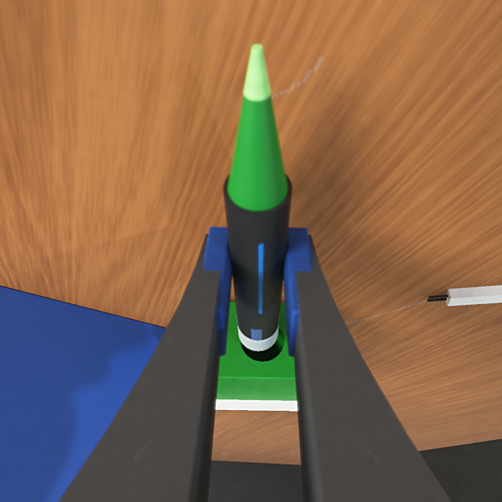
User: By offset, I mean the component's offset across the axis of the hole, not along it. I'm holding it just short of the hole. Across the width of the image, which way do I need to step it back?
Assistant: To the right.

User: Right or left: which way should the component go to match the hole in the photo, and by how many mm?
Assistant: Right, 1.4 mm

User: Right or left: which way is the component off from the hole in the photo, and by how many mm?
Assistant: Left, 1.4 mm

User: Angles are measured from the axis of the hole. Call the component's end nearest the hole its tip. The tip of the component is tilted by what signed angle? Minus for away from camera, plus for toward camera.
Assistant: +2°

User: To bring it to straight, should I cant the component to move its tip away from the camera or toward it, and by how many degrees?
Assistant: Tip away from the camera, 2°

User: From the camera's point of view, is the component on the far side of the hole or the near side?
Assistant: The far side
